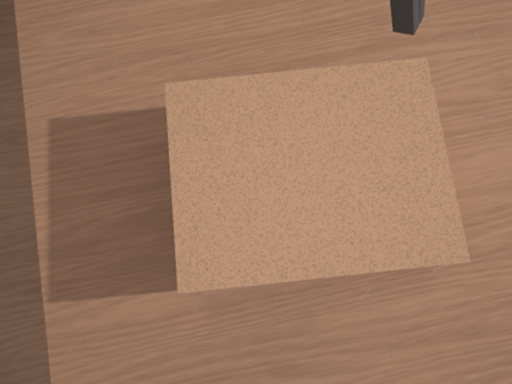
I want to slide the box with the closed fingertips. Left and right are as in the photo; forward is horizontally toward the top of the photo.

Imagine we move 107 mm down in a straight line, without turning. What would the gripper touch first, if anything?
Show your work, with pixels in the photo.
Path of the gripper's tip: (408, 23) to (353, 113)
Height above the table: 145 mm to 38 mm
After 86 mm, a finger hits the box at (350, 106).
Answer: The box
